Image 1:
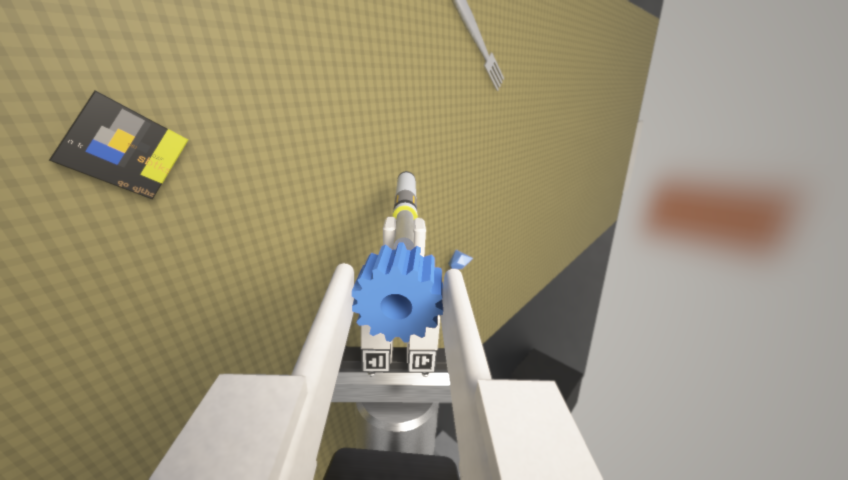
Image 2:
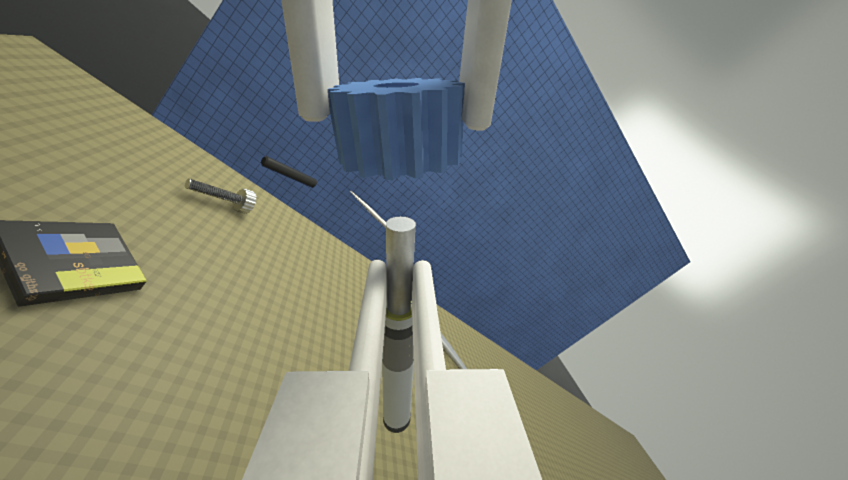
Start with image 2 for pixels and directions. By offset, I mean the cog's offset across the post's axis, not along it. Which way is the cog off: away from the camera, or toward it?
toward
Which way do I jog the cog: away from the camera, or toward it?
away
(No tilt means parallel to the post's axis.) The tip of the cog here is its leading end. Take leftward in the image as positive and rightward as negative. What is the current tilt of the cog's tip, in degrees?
-5°
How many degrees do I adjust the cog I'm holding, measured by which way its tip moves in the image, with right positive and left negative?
-5°
